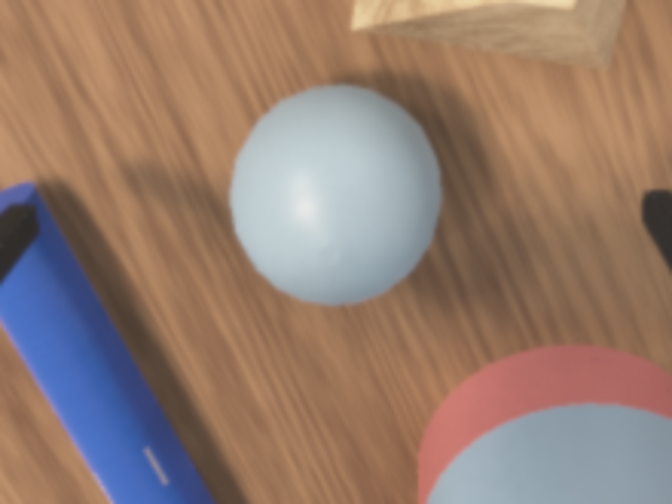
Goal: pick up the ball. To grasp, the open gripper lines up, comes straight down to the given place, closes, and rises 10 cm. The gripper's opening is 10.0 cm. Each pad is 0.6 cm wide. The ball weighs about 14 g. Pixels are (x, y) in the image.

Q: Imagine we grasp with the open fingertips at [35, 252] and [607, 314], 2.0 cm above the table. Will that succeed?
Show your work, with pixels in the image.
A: Way in: clear.
The fingers overlap it by 0.8 cm from their tips.
They only catch its edge, so the first finger pushes it aside.
Answer: No.
